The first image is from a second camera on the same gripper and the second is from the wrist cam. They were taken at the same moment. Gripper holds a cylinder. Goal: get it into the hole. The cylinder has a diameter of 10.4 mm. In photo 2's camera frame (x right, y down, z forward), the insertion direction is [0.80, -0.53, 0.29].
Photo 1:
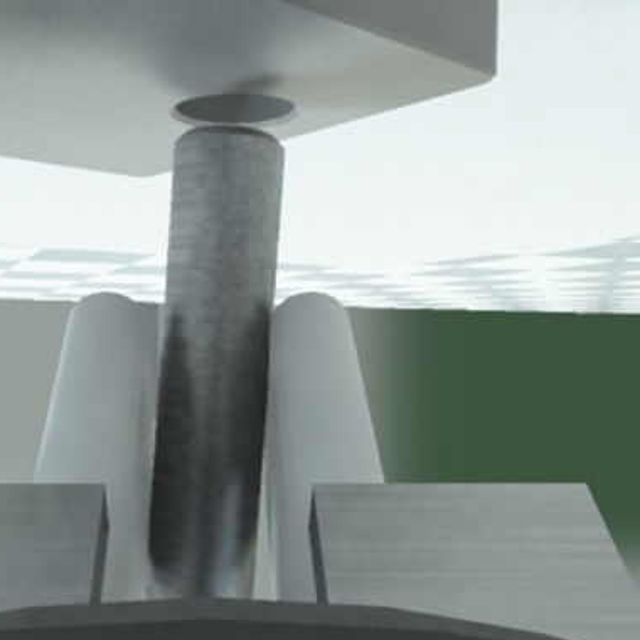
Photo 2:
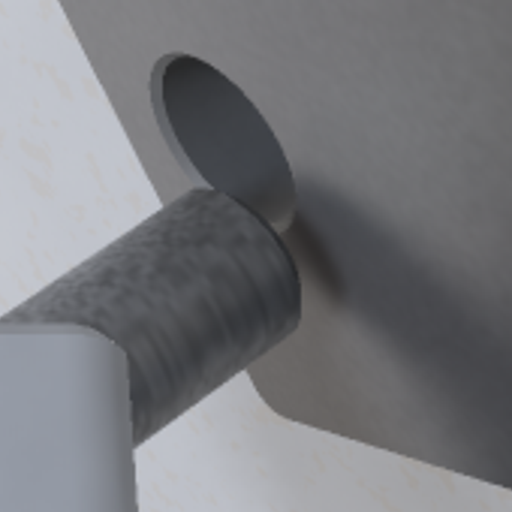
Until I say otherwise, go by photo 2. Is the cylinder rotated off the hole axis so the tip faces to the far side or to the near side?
Far side
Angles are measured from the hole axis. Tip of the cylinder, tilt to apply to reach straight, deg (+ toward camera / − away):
4°
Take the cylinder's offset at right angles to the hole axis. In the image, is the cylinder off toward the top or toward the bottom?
Bottom
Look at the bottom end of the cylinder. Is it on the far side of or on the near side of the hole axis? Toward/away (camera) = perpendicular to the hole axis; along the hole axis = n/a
Near side
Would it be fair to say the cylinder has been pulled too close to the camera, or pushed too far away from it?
pulled
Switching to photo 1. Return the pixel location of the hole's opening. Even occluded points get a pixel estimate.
[235, 113]
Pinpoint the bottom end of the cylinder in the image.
[230, 137]
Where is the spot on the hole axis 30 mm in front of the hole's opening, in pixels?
[234, 410]
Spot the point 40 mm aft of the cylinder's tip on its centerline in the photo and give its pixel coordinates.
[201, 562]
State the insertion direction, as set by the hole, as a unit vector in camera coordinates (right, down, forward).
[0.00, -1.00, -0.06]
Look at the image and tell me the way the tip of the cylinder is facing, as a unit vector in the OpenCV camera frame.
[0.07, -1.00, -0.05]
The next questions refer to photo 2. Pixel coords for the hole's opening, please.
[220, 144]
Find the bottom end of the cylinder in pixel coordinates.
[248, 255]
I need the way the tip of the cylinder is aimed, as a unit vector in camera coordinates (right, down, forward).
[0.79, -0.50, 0.35]
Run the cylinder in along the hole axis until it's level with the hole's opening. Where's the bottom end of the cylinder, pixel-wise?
[299, 218]
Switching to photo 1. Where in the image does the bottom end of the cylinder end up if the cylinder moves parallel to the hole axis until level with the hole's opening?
[230, 92]
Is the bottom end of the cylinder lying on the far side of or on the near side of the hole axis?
Near side
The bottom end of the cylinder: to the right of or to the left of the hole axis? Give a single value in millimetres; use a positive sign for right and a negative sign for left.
-0.4
